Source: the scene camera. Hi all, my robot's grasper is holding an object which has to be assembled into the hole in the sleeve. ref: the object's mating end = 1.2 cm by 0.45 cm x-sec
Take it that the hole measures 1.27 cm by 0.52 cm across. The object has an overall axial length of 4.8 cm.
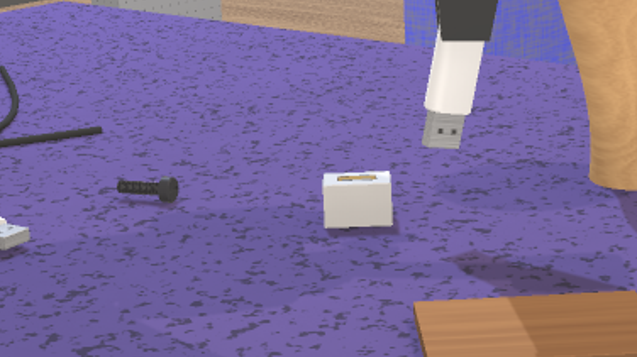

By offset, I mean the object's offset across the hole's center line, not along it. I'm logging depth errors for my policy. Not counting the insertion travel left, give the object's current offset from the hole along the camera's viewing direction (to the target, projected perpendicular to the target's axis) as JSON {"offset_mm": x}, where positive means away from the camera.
{"offset_mm": -20}
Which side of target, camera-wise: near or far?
Near.
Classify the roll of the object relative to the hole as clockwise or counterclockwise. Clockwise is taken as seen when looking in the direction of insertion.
counterclockwise
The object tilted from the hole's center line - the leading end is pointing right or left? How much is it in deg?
left, 12.5 degrees
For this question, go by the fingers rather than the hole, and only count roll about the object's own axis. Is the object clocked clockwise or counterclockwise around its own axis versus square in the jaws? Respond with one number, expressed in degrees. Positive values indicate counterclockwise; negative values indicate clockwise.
+30.3
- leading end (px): (440, 146)
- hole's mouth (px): (356, 178)
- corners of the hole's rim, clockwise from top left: (337, 176), (375, 175), (375, 179), (337, 180)
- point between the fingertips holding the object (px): (463, 34)
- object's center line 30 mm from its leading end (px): (457, 56)
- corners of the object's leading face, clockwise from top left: (420, 144), (451, 145), (459, 149), (428, 147)
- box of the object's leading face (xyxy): [420, 144, 459, 149]
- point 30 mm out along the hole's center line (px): (352, 91)
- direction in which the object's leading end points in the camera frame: [-0.16, 0.97, 0.20]
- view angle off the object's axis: 79.1 degrees
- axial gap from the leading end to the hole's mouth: 15 mm
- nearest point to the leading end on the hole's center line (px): (354, 135)
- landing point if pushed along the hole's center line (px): (441, 190)
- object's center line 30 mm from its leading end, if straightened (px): (437, 55)
